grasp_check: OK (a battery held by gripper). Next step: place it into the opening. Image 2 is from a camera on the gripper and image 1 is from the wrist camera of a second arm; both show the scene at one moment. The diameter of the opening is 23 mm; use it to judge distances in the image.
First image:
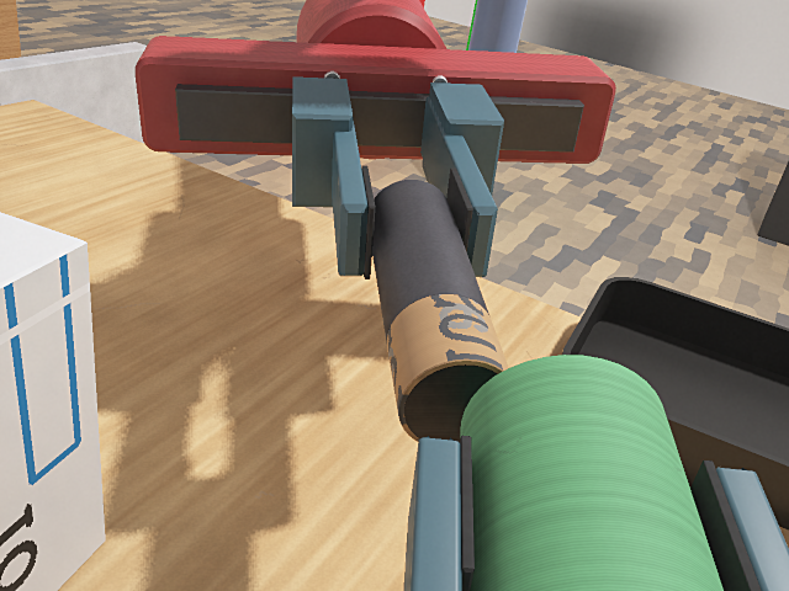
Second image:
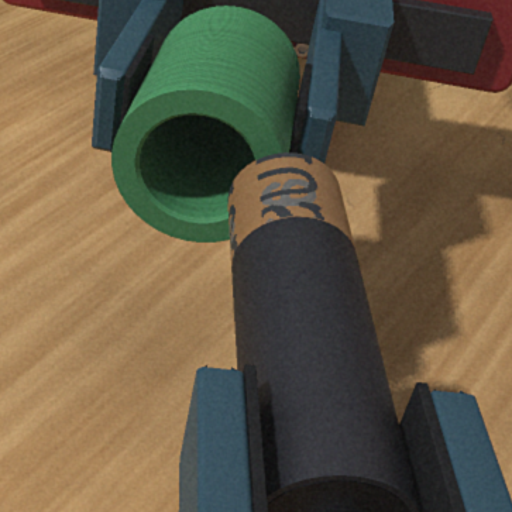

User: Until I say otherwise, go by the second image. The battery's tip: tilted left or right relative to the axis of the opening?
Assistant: left
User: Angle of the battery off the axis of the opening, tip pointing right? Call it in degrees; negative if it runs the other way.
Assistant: -9.9
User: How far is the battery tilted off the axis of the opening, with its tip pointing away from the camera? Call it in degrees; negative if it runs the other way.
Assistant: -1.4
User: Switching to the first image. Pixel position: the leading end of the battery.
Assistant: x=458, y=408
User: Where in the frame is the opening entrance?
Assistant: x=561, y=432
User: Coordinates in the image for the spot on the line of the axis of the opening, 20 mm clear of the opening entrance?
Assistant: x=549, y=356
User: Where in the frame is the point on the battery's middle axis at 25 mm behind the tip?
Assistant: x=436, y=322
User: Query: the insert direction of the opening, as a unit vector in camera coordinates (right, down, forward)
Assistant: [-0.07, 0.57, -0.82]
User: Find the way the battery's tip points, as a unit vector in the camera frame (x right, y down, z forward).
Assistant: [0.11, 0.55, -0.83]
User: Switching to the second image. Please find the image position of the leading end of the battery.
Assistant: x=283, y=199
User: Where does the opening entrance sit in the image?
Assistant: x=196, y=170
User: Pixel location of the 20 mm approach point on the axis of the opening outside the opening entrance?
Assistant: x=178, y=227
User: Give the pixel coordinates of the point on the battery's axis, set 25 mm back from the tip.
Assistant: x=297, y=286
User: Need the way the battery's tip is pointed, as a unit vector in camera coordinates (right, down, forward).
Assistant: [0.05, -0.58, 0.81]
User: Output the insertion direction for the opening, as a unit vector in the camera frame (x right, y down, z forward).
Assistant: [0.21, -0.53, 0.82]
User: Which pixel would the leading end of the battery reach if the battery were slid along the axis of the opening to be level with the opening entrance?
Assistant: x=285, y=189
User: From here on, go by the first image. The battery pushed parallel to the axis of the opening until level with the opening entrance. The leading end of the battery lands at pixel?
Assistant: x=458, y=423
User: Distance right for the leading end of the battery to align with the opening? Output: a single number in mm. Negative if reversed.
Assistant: 16.9
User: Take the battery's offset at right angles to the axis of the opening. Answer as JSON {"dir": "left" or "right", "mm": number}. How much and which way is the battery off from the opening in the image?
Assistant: {"dir": "left", "mm": 16.9}
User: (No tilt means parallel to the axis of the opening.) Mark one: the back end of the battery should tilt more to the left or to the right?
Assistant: right
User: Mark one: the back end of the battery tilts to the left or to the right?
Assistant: left
